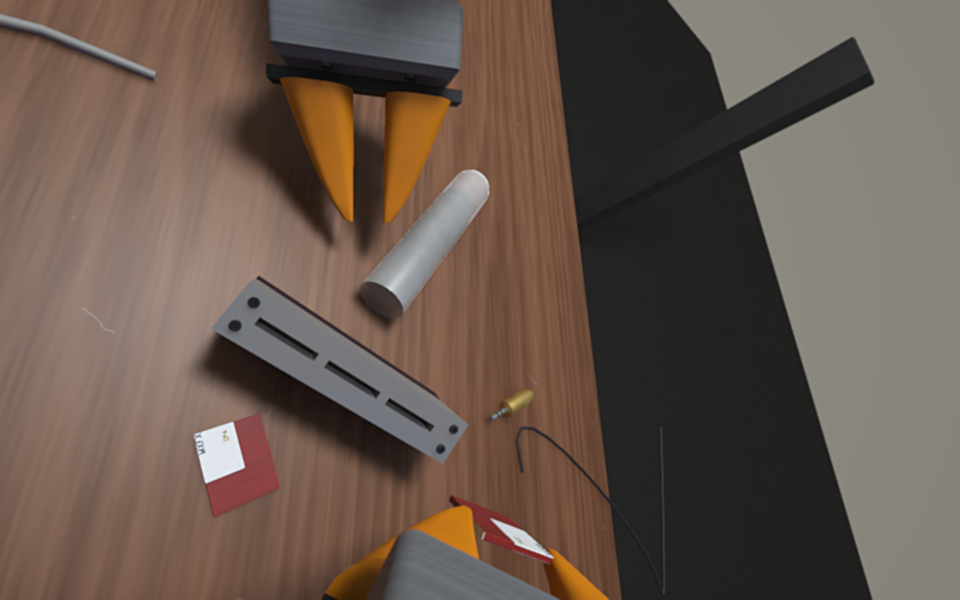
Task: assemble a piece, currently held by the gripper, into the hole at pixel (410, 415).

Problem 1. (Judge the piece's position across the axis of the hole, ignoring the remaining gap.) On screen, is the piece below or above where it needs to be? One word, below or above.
below

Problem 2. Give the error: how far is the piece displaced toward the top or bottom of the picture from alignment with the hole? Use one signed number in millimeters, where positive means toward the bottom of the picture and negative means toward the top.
+22 mm

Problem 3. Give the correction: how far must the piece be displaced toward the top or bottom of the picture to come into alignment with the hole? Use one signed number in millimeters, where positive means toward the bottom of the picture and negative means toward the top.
-22 mm

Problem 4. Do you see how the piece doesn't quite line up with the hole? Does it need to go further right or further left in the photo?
It needs to go further left.

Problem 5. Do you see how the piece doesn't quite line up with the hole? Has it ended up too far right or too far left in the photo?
It's ended up too far right.

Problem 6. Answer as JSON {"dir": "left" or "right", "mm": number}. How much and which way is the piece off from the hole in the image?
{"dir": "right", "mm": 13}

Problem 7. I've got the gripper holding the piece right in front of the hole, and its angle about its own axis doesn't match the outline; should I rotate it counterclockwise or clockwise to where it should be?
Rotate it 8° clockwise.

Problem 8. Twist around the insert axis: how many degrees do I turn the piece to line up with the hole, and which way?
8°, clockwise

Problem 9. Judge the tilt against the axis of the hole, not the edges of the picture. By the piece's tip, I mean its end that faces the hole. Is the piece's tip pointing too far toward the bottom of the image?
Yes

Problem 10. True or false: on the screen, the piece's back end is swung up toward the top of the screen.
True

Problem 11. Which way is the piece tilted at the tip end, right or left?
Right

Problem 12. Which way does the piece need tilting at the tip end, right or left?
Left

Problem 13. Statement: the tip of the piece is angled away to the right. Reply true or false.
true
